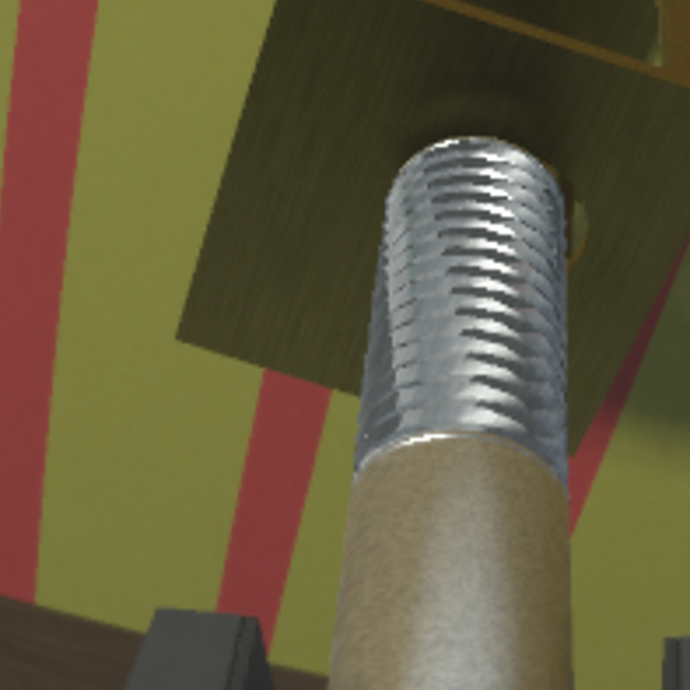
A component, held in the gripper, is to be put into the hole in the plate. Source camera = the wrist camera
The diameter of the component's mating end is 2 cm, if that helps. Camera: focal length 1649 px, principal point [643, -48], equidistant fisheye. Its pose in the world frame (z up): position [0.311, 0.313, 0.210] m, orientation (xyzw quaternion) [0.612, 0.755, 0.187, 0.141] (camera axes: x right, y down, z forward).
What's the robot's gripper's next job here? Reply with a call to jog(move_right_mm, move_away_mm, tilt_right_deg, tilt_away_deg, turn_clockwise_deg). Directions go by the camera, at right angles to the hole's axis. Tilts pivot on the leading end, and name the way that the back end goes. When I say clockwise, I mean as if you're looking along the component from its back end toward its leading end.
jog(2.6, 4.3, -2, 1, 0)
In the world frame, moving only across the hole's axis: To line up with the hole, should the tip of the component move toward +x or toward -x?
+x
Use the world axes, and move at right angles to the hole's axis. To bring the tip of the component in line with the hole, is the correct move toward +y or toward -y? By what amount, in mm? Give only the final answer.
+y, 2.9 mm
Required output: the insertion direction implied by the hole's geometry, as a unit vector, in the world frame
[0.00, 0.00, -1.00]
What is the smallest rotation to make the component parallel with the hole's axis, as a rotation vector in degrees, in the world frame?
[2, 1, 0]
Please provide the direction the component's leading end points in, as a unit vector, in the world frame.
[0.02, -0.03, -1.00]
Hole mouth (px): [496, 225]
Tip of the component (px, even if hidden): [475, 206]
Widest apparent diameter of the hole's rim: 182 px
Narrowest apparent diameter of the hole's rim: 145 px
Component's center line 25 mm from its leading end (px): [467, 350]
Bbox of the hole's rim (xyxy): [406, 149, 587, 295]
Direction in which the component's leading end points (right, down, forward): [-0.05, -0.44, 0.90]
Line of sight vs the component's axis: 35°
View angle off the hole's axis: 37°
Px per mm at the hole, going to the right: 8.8
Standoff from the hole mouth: 2.7 mm
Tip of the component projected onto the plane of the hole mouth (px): [477, 192]
